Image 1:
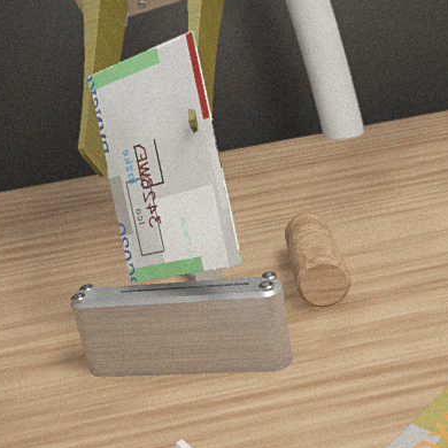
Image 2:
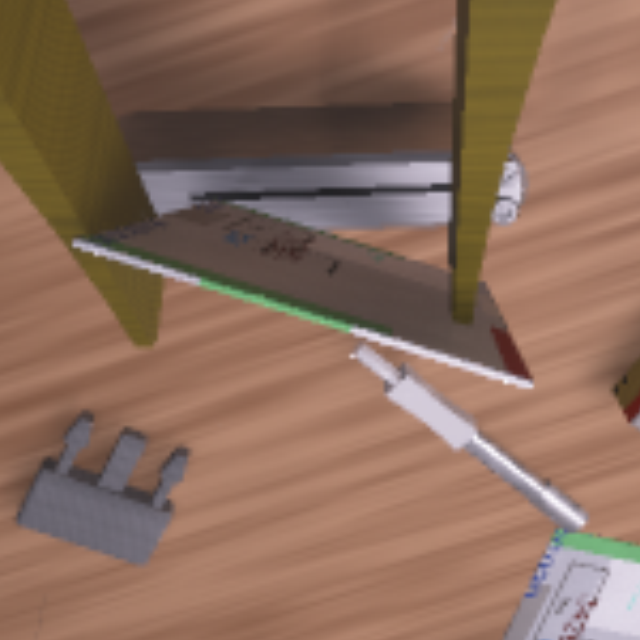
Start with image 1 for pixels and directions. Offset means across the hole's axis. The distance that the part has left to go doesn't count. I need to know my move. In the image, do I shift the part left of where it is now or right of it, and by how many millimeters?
Left of it, 1.3 mm
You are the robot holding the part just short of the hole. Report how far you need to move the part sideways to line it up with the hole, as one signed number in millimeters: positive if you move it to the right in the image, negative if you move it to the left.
-1.3 mm
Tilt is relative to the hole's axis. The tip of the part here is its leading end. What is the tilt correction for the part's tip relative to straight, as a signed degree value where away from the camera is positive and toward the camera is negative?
+20°
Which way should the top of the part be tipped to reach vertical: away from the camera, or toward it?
toward
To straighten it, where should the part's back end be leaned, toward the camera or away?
It should be leaned toward the camera.
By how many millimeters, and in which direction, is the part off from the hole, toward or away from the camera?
7.8 mm toward the camera
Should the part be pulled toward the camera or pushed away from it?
pushed
